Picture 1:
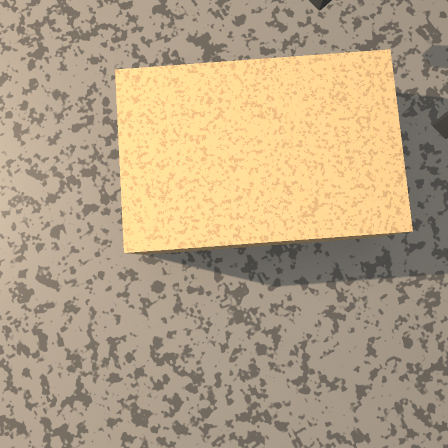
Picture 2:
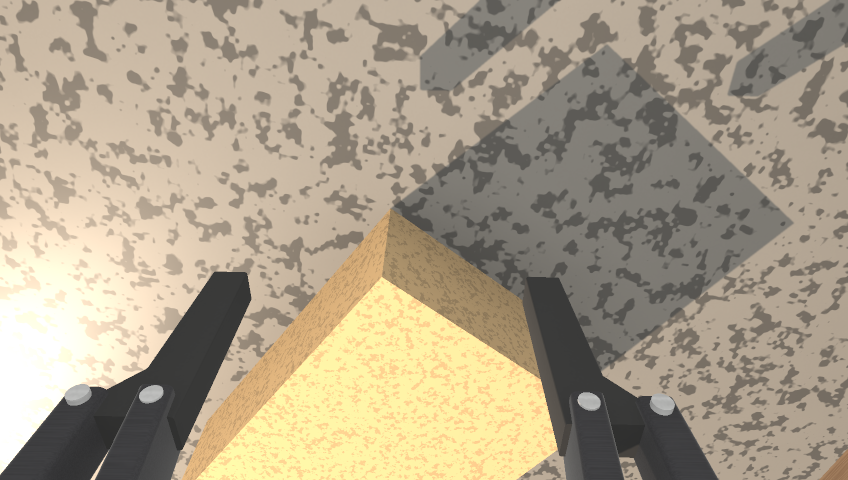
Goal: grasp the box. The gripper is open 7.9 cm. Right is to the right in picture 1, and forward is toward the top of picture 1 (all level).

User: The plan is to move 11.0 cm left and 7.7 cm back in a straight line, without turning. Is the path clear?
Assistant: No.
